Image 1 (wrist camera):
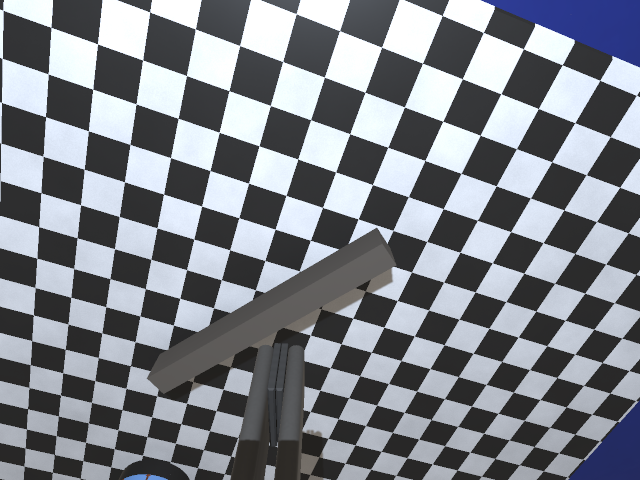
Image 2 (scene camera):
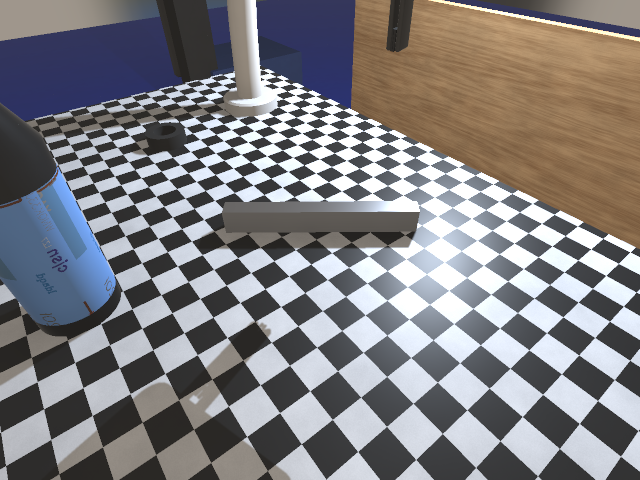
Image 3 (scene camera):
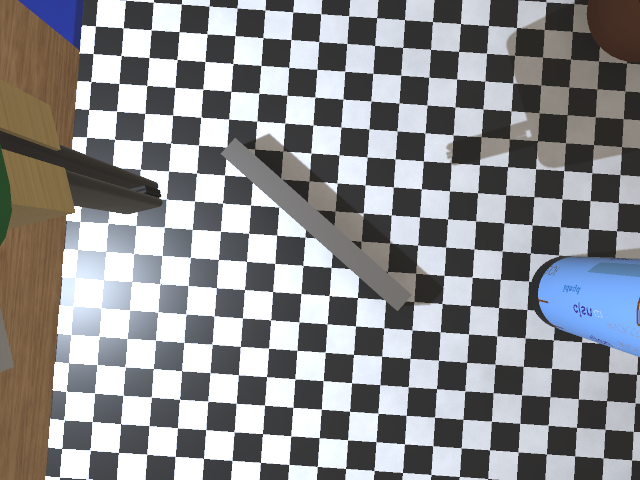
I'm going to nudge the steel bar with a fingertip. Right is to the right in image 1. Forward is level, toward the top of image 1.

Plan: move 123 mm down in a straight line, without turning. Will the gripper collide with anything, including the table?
No
